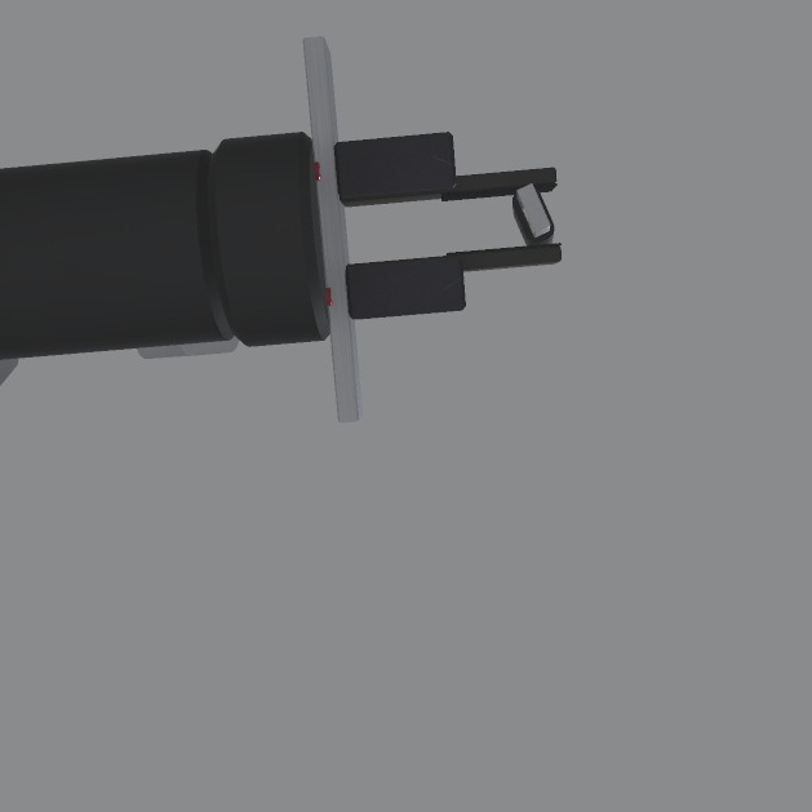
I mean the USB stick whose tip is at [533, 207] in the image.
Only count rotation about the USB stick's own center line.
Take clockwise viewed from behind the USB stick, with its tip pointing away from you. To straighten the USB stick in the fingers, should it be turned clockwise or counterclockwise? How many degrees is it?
counterclockwise, 20°
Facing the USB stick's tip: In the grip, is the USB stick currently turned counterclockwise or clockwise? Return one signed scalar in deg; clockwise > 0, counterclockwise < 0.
-20
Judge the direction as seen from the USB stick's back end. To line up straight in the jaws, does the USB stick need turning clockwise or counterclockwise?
counterclockwise
